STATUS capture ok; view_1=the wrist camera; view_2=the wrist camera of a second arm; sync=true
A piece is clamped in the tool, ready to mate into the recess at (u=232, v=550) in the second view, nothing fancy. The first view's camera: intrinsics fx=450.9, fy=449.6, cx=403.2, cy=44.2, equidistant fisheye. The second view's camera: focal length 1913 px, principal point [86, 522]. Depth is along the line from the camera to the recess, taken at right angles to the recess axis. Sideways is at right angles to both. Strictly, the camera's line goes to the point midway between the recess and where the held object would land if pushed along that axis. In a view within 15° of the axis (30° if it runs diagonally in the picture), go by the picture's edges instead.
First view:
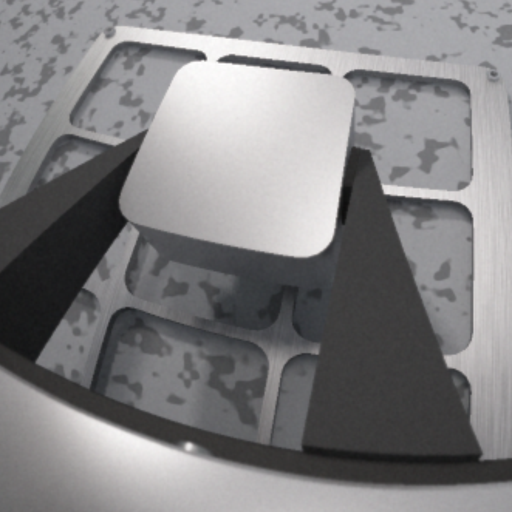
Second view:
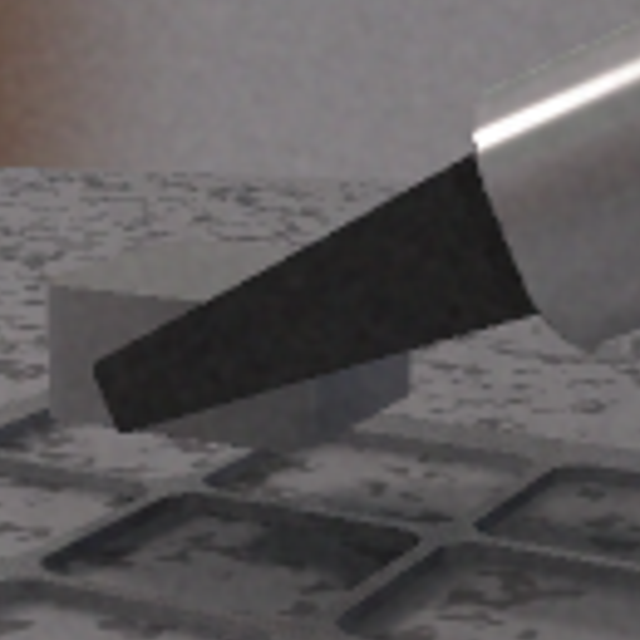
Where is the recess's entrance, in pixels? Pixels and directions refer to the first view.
[212, 239]

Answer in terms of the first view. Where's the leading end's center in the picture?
[257, 191]

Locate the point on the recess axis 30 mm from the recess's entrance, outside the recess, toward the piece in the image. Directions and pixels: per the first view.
[182, 195]

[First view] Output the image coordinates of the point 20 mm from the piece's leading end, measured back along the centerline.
[242, 152]

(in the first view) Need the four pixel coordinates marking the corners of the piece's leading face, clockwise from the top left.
[202, 110], [357, 129], [336, 291], [149, 255]

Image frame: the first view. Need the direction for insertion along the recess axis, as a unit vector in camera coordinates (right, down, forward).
[-0.08, 0.73, 0.68]

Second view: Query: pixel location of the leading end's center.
[232, 402]

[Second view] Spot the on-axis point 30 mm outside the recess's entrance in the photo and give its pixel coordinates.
[235, 380]

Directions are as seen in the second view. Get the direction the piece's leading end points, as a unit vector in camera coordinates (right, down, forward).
[0.01, 0.95, 0.31]

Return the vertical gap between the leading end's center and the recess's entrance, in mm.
21 mm

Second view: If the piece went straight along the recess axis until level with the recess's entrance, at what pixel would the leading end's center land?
[230, 515]

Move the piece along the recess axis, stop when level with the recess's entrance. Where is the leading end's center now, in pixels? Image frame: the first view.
[269, 222]

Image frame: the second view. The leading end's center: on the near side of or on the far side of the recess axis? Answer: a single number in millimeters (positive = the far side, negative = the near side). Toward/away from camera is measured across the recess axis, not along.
+19

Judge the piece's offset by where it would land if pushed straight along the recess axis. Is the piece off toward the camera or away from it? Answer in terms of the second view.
away

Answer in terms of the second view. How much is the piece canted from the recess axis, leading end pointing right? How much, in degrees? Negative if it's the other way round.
0.0

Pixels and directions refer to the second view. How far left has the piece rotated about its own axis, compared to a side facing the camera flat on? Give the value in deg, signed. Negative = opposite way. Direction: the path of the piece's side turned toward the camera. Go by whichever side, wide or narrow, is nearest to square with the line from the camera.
+27.4

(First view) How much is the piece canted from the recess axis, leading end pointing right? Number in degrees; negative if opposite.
0.0
